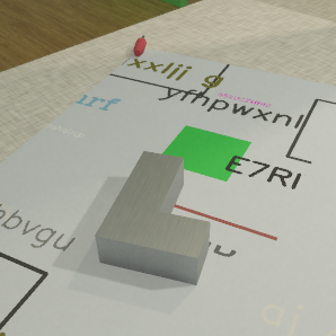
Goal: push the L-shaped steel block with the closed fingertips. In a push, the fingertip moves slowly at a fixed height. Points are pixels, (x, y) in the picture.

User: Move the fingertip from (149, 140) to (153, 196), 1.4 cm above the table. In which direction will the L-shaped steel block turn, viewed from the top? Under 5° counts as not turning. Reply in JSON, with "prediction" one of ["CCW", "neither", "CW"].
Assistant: {"prediction": "neither"}
